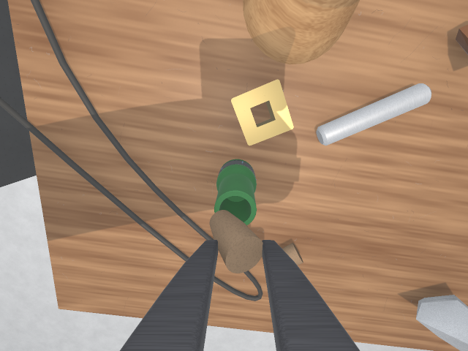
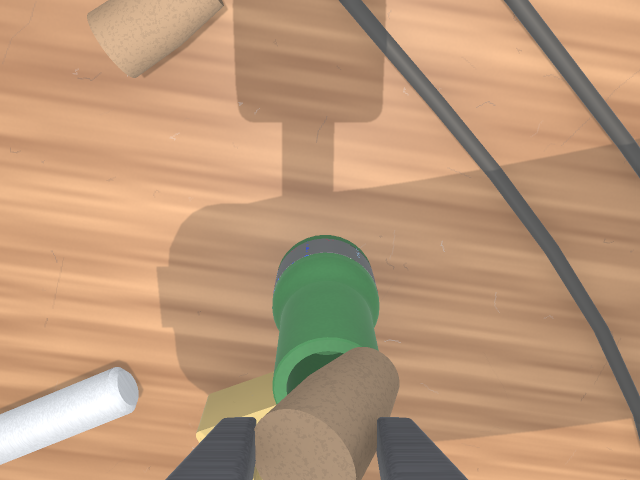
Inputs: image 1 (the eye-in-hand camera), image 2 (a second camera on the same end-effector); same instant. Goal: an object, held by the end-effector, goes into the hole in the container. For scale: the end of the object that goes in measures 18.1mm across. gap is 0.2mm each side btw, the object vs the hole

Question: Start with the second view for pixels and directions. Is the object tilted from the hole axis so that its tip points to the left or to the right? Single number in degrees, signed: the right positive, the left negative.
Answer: 25

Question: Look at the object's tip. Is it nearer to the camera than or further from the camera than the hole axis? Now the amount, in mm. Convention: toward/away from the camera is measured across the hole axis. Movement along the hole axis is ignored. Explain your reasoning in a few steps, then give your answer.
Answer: The second view: tip at (368, 377), hole at (328, 388)
The first view: tip at (220, 220), hole at (235, 210)
Let g be the gap along the axis, d the offset away from the second view's camera, and s the offset to the right in the second view
s ≈ 8.6 mm
In the second view it looks -2.1 mm out along the axis: 0.55 g + 0.84 d - 0.05 s = -2.1
In the first view it looks 6.1 mm out along the axis: 0.47 g - 0.87 d + 0.13 s = 6.1
Solving: g = 3.1 mm, d = -4.0 mm
Answer: nearer, 4.0 mm

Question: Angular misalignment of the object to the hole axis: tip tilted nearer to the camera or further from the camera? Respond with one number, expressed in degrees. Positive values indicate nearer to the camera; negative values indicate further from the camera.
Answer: -5
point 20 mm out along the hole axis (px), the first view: (234, 230)
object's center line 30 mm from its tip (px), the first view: (245, 254)
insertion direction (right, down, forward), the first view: [0.00, -0.31, 0.95]
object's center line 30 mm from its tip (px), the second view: (302, 461)
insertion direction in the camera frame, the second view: [0.00, -0.31, 0.95]
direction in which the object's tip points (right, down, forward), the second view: [0.44, -0.25, 0.87]
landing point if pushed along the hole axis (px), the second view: (367, 369)
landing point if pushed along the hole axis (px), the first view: (221, 217)

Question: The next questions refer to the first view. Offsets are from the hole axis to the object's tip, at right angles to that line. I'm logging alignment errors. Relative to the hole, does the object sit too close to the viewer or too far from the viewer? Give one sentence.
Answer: It sits too far from the viewer.

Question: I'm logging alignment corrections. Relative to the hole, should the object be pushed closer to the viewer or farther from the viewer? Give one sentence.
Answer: It should be pushed closer to the viewer.
